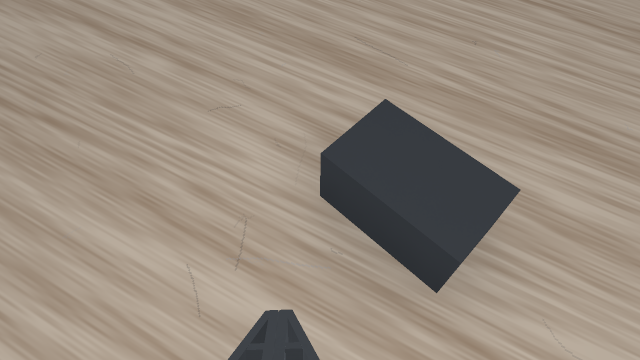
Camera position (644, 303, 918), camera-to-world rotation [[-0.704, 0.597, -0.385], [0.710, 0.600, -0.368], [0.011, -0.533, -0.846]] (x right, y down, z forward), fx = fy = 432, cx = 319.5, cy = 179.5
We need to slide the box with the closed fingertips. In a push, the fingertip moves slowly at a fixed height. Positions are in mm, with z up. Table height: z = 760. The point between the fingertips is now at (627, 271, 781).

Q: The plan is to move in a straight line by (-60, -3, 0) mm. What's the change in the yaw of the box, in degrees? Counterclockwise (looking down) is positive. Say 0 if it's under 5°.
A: 0

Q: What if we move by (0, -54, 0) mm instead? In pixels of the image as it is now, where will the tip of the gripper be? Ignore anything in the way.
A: (177, 213)

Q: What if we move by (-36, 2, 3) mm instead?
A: (362, 248)

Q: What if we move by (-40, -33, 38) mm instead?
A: (295, 114)
